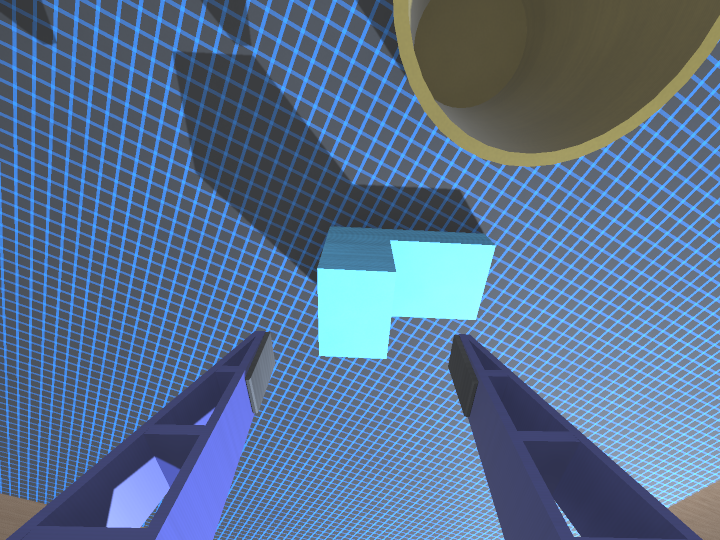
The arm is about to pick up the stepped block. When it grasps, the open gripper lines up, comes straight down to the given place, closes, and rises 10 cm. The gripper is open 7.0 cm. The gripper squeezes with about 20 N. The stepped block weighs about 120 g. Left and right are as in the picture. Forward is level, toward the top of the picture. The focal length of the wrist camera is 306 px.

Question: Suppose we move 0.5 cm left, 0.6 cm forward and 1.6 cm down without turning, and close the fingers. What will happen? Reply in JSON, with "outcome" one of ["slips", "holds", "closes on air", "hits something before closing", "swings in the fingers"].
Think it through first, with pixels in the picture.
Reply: Open fingertips: (269, 311) and (431, 314)
Their height above the table: 6.0 cm
Way in: clear.
Between the pads: nothing. They close 0.6 cm short of it.
Answer: {"outcome": "closes on air"}

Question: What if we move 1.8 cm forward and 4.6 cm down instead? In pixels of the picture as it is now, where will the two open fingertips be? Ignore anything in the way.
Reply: (292, 257) and (432, 258)

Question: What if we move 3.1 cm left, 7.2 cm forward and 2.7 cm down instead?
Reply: (183, 146) and (372, 148)
